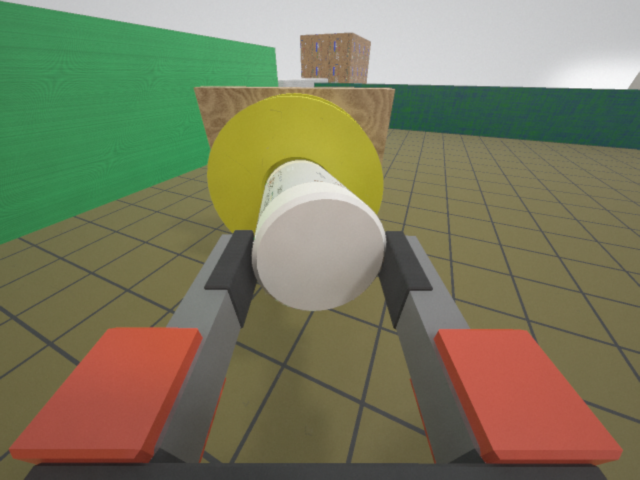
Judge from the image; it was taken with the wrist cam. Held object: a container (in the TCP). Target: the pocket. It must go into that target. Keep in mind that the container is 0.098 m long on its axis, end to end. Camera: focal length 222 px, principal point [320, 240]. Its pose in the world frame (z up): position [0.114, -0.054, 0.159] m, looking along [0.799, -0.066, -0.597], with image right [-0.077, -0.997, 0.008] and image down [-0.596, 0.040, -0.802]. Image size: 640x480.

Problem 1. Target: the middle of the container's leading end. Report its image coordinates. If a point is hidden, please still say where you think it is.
[300, 197]
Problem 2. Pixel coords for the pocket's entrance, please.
[298, 194]
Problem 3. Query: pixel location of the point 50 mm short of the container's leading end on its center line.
[308, 219]
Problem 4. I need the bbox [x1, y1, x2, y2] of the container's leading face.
[267, 163, 332, 227]
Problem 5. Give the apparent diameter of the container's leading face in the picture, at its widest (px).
65 px
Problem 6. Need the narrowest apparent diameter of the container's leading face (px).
64 px
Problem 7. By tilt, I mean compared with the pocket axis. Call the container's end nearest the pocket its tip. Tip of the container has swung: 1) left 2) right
1
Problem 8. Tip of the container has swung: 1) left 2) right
1
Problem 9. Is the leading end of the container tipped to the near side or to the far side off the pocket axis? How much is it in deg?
far side, 12°
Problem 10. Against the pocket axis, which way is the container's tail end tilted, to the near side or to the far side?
near side
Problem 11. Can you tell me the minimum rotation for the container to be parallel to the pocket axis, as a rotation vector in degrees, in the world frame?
[-1, -10, -10]
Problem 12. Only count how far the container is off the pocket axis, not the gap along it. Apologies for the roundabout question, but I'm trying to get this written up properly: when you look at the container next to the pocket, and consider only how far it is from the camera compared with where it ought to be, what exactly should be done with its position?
Move it farther from the camera
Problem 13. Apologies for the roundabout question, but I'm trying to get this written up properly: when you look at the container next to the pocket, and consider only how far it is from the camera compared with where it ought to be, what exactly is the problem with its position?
It's too close to the camera
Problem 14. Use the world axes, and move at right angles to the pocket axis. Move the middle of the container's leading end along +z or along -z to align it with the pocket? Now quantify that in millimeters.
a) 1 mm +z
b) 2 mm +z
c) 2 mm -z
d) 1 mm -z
c
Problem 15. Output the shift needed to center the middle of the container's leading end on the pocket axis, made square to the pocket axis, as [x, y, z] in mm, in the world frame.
[0.2, 2.4, -2.3]
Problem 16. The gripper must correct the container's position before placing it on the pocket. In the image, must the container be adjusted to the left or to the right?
To the left
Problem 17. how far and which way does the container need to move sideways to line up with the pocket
2 mm left
